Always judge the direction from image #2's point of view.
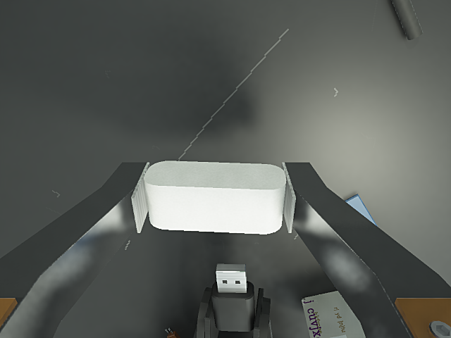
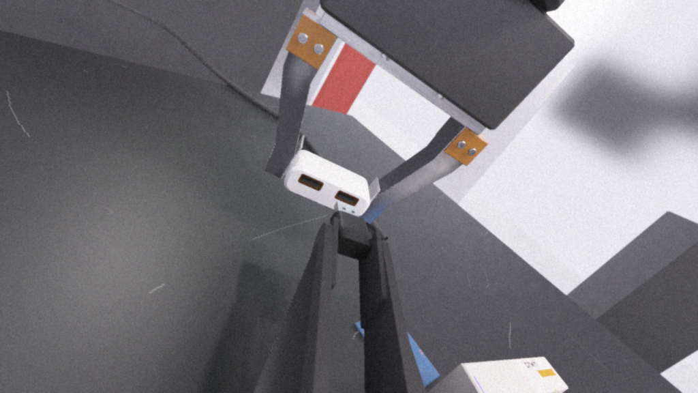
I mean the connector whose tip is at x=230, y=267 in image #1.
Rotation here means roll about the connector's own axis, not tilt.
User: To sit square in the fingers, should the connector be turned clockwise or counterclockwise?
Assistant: counterclockwise
